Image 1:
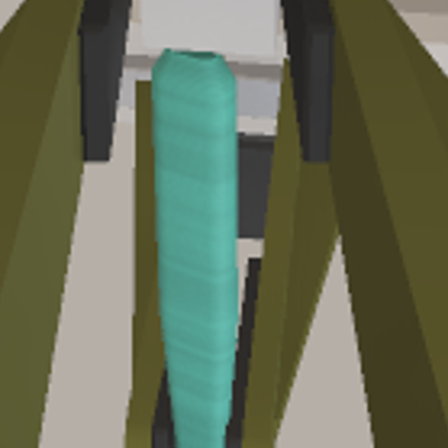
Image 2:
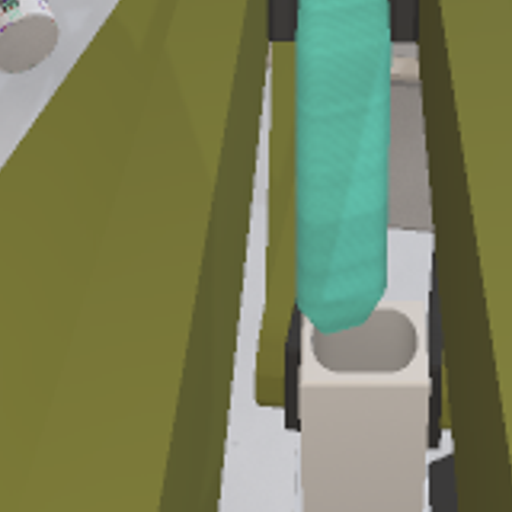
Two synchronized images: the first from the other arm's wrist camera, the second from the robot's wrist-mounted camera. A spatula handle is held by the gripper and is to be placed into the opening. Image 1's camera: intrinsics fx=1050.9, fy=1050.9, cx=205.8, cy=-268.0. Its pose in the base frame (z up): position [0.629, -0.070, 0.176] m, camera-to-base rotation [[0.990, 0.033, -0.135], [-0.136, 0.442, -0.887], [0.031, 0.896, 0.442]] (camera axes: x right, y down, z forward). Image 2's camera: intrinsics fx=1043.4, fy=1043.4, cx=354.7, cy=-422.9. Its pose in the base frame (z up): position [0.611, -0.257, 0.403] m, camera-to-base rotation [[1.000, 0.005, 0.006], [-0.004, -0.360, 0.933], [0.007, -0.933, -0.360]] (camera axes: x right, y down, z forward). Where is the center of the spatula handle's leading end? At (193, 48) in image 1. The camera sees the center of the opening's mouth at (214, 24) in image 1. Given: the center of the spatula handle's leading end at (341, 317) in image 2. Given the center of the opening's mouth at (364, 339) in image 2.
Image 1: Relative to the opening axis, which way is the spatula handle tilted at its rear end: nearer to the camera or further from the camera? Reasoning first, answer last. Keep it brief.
Leading end at (193, 48)
50 mm back along its center line: (199, 357)
If it were straight, that would be at (206, 297)
The difference has a component of 63.6 px nearer to the camera
At about 6.72 px/mm, that's 63.6 / 6.72 = 9.5 mm
Its rear end leans asin(9.5 / 50) = 11° that way, so its leading end points further from the camera
Answer: Nearer
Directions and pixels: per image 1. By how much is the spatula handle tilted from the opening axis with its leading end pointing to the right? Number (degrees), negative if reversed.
2
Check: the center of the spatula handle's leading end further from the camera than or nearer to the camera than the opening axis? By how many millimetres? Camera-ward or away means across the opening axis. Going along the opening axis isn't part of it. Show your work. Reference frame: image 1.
Image 1: leading end at (193, 48), opening at (214, 24)
Image 2: leading end at (341, 317), opening at (364, 339)
Let g be the gap along the axis, d the offset away from image 1's camera, and s the offset to the right in image 1
s ≈ -2.8 mm
In image 1 it looks 2.8 mm out along the axis: 0.72 g - 0.69 d - 0.01 s = 2.8
In image 2 it looks 2.1 mm out along the axis: 0.51 g - 0.85 d - 0.12 s = 2.1
Solving: g = 4.4 mm, d = 0.6 mm
Answer: Further, 0.6 mm
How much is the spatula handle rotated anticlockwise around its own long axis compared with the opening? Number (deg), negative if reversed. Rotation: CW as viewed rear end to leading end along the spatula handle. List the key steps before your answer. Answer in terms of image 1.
Across its leading end, its midline runs from (168, 41) to (217, 55)
Matched to the opening, that would run from (166, 46) to (220, 50)
So it's rolled about 18° anticlockwise
Answer: 18
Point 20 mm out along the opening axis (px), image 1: (219, 137)
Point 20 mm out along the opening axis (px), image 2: (365, 232)
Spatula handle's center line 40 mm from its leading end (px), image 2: (344, 31)
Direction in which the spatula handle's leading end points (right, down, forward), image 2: [-0.01, 0.98, 0.21]
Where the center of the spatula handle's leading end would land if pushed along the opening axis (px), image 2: (341, 340)
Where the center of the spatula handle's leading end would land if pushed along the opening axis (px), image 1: (191, 21)
